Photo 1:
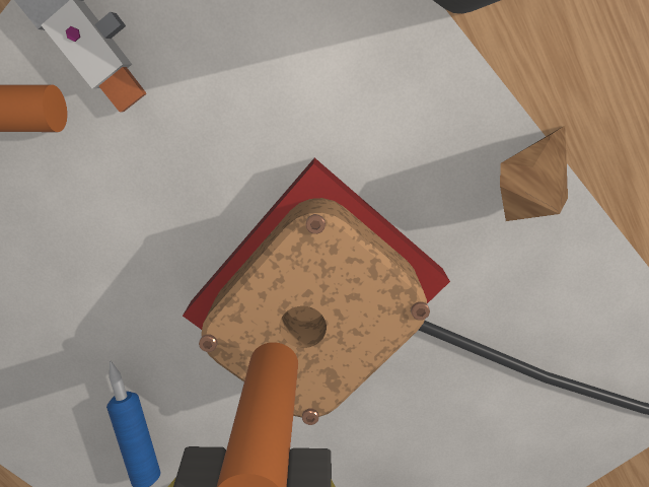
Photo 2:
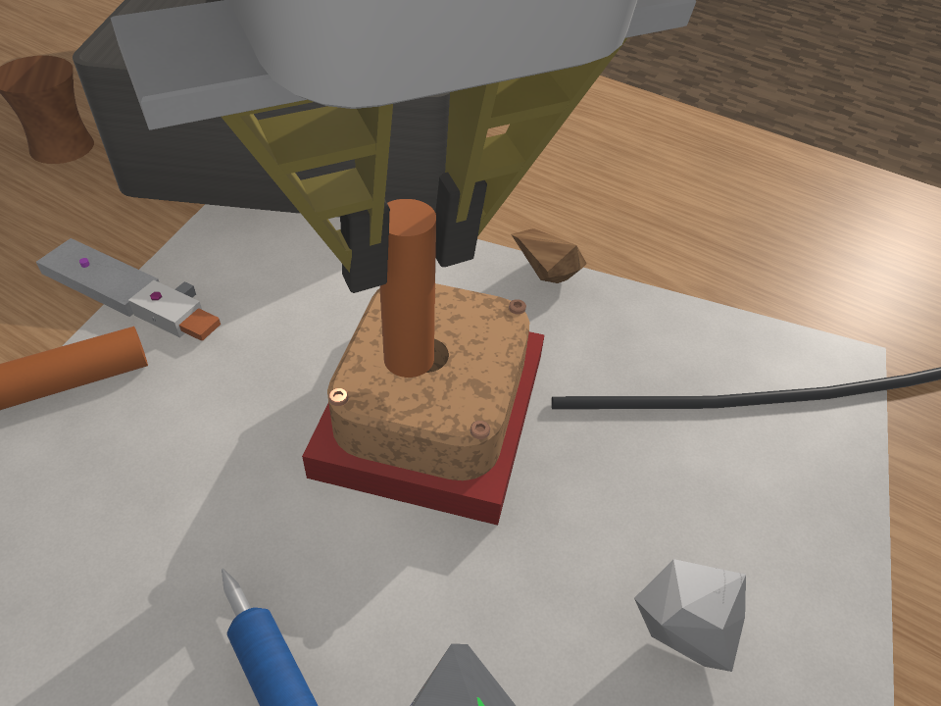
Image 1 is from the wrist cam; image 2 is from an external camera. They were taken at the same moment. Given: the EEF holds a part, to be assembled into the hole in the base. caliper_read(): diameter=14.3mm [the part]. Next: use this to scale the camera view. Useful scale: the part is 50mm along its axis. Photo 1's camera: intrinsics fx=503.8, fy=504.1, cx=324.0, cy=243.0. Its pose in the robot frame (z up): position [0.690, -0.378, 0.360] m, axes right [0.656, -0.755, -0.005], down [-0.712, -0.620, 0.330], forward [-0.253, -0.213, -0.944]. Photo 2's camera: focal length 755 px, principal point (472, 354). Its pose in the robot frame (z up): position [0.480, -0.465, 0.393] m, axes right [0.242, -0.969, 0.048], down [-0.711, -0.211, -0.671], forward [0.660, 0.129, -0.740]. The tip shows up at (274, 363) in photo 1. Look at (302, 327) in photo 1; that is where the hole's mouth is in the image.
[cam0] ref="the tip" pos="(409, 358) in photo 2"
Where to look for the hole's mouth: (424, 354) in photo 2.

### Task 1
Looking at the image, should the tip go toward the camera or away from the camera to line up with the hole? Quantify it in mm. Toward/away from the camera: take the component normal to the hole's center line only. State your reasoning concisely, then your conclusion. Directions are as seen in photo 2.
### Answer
Photo 2: tip at (409, 358), hole at (424, 354)
Photo 1: tip at (274, 363), hole at (302, 327)
Let g be the gap along the axis, d the offset away from photo 2's camera, and s the offset to the right in photo 2
s ≈ -4.7 mm
In photo 2 it looks -1.1 mm out along the axis: 0.67 g + 0.74 d + 0.01 s = -1.1
In photo 1 it looks 11.3 mm out along the axis: 0.48 g - 0.83 d + 0.27 s = 11.3
Solving: g = 9.2 mm, d = -9.8 mm
Answer: 9.8 mm away
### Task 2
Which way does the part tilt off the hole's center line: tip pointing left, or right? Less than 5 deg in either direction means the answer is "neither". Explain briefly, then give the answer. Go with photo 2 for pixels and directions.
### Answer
Tip at (409, 358)
50 mm back along its center line: (406, 217)
If it were straight, that would be at (406, 217)
The difference has a component of 0.0 px left
At about 4.24 px/mm, that's 0.0 / 4.24 = 0.0 mm
Its back end leans asin(0.0 / 50) = 0° that way
Answer: neither
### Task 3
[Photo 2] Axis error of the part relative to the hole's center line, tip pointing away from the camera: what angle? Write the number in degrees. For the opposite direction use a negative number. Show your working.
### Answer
If it were straight, the part would be seen about 42° from end-on
It's seen about 42° from end-on
Its back end leans 42 - 42 = 0°
Answer: 0
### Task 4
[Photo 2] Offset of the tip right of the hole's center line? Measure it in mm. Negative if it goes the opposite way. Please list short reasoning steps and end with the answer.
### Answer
Tip at (409, 358), hole at (424, 354)
Gap along the axis ≈ 9.2 mm
Pushed straight in, it lands at (409, 379)
Its miss has a component of 15.6 px left
Scale that way ≈ 3.35 px/mm
Offset = 15.6 / 3.35 = 4.7 mm
Answer: -4.7
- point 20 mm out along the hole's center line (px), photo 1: (299, 363)
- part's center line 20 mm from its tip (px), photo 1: (266, 406)
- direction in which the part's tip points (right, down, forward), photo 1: [0.01, -0.33, 0.94]
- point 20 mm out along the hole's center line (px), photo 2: (425, 307)
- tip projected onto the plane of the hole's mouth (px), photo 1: (277, 347)
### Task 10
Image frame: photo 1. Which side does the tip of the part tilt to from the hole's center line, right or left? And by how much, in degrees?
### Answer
0 deg
